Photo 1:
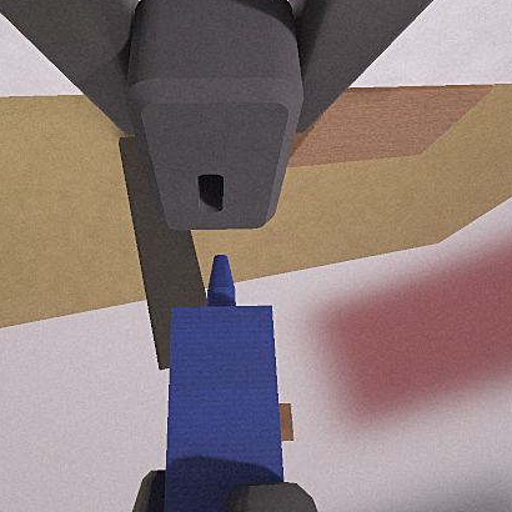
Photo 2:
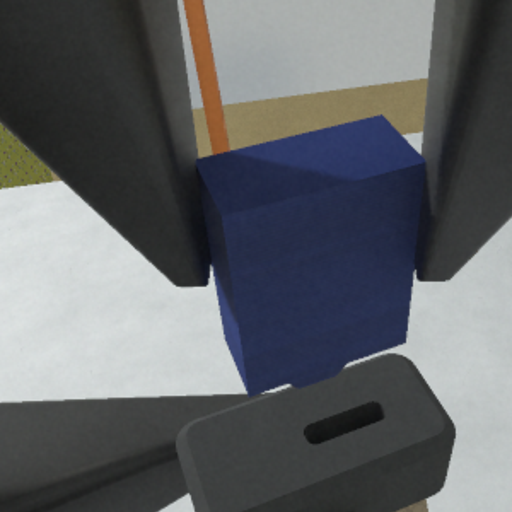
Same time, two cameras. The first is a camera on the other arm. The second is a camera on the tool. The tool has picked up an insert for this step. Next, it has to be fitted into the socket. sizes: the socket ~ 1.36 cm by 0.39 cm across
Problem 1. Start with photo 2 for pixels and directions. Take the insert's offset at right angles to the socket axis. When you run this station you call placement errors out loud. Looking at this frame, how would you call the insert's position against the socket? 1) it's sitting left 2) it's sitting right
1

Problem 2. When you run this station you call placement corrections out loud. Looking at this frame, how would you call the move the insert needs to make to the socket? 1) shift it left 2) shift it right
2

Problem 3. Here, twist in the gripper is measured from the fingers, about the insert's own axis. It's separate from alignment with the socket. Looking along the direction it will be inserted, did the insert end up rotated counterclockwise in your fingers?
Yes

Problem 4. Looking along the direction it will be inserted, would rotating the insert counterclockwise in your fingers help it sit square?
No
